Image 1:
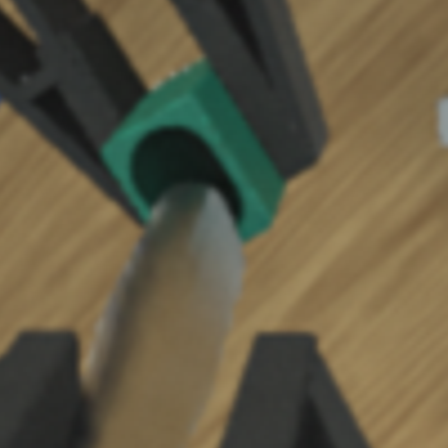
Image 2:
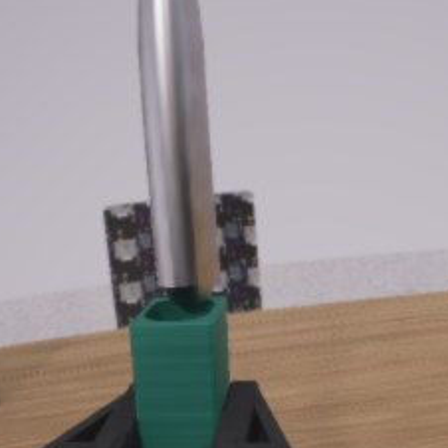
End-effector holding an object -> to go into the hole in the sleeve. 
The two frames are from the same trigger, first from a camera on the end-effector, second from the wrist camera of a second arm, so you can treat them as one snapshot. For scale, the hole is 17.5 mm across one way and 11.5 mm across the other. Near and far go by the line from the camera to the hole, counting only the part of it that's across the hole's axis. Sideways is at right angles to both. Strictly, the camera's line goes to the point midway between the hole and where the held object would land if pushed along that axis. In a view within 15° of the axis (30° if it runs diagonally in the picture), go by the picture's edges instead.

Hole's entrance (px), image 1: (186, 188)
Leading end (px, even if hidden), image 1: (203, 231)
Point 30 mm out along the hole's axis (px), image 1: (143, 262)
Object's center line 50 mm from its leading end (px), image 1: (151, 368)
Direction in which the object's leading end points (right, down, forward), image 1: [-0.04, -0.39, 0.92]
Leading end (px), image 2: (191, 299)
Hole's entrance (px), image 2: (180, 308)
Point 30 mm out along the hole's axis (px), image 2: (173, 135)
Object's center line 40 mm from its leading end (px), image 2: (173, 78)
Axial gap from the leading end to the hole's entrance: 0.0 cm
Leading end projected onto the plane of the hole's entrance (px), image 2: (191, 301)
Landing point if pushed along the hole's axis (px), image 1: (204, 230)
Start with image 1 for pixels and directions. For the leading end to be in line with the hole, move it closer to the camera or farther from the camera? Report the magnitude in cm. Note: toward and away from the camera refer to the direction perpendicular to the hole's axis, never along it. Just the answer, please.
Closer, 0.4 cm
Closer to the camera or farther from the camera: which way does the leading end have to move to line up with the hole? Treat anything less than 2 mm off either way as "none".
Closer
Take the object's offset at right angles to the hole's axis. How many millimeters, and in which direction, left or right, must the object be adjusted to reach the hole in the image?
5 mm, left
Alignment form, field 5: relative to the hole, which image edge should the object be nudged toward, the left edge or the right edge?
Left edge
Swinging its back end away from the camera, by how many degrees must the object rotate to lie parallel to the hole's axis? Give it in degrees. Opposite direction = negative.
+2.5
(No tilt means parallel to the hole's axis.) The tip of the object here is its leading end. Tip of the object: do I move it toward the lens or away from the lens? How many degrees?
Toward the lens, 2.5°
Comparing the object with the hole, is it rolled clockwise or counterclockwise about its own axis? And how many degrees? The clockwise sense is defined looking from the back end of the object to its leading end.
Clockwise, 10.6 deg
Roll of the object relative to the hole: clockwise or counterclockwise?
Clockwise
